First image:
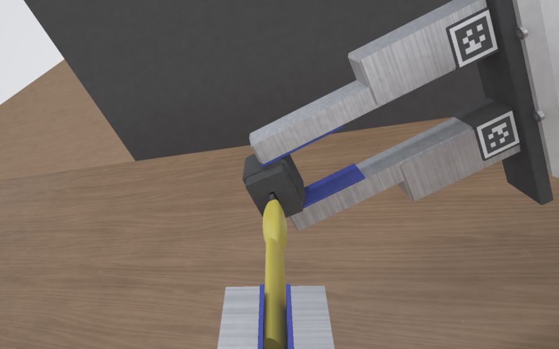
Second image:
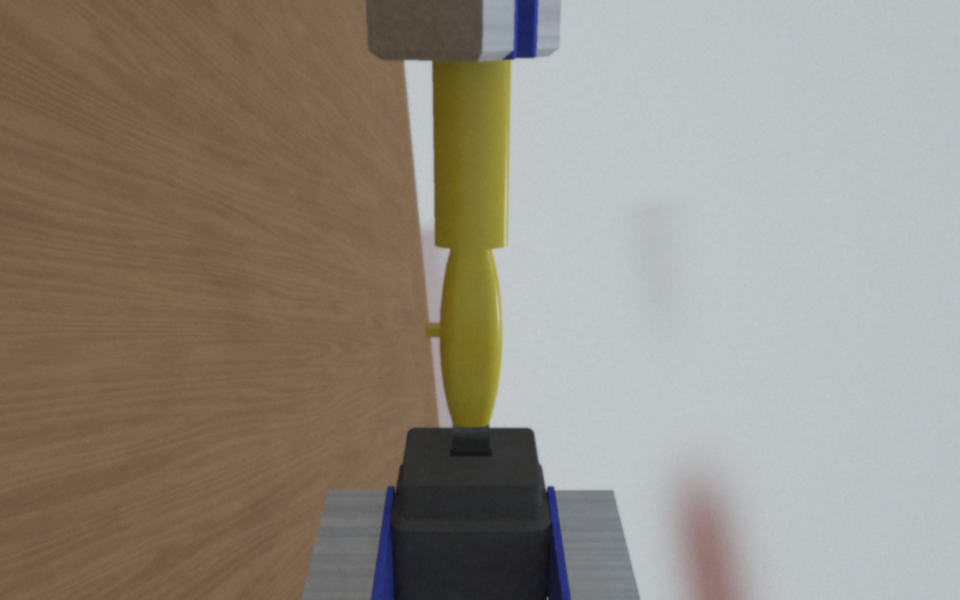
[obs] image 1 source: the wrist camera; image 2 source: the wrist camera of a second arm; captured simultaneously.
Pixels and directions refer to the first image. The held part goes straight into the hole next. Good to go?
Yes. It's lined up and straight, so push it straight in.
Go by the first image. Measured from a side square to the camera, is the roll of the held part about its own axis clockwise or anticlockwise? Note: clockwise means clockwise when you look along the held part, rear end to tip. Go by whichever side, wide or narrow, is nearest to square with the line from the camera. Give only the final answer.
Anticlockwise
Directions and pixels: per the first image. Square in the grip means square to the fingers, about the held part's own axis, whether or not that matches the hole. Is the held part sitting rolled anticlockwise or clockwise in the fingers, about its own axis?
Anticlockwise
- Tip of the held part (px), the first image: (274, 199)
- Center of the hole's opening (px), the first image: (274, 198)
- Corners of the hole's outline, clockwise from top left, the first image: (268, 193), (273, 191), (280, 203), (275, 205)
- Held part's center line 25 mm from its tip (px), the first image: (274, 237)
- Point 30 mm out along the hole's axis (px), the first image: (275, 245)
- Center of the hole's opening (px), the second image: (470, 452)
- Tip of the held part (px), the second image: (470, 448)
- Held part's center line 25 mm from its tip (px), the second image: (471, 291)
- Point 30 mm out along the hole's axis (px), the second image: (470, 261)
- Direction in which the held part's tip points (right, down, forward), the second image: [0.00, 0.94, 0.33]
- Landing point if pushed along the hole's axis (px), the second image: (470, 452)
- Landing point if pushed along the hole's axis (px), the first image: (274, 198)
